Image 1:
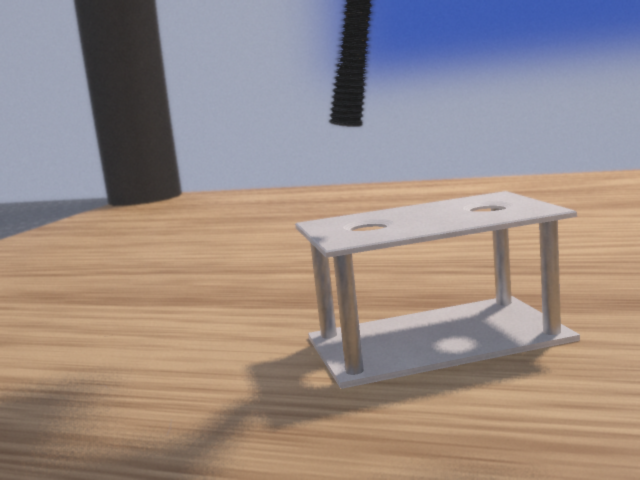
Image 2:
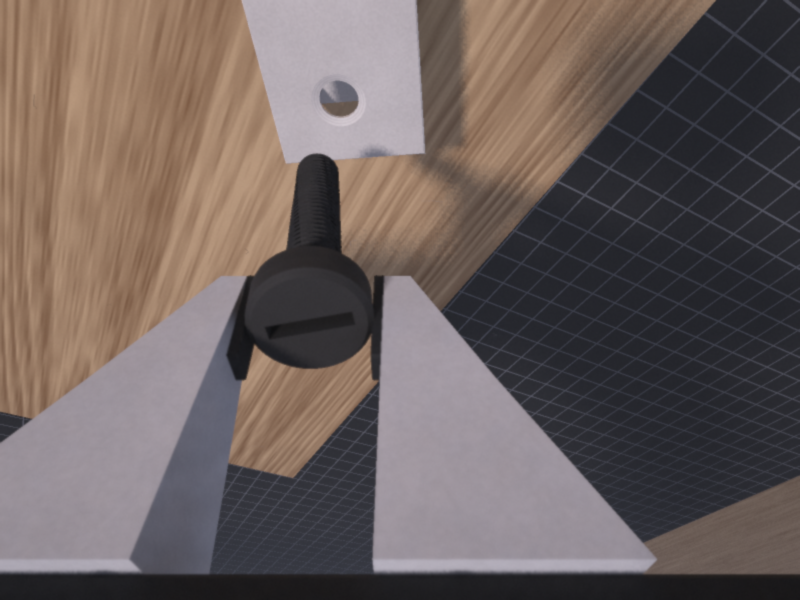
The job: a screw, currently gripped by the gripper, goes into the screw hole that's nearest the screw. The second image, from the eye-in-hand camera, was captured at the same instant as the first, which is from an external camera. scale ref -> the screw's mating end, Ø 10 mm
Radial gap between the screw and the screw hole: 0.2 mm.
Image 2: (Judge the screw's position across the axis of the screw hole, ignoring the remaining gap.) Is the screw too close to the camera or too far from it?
Too far

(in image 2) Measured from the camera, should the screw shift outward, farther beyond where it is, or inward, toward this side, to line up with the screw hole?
Inward

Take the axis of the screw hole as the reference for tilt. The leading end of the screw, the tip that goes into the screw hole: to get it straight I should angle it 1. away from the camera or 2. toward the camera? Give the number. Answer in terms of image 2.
2

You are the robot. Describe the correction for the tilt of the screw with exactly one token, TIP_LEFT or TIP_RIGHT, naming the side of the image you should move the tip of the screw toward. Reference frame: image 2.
TIP_RIGHT

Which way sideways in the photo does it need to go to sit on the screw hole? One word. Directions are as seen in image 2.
right

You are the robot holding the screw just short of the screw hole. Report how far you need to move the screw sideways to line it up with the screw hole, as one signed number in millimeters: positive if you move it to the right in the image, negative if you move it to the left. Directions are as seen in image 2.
+2.0 mm

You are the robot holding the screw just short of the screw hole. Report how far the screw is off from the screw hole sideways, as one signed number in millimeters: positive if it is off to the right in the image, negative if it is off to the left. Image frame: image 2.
-2.0 mm
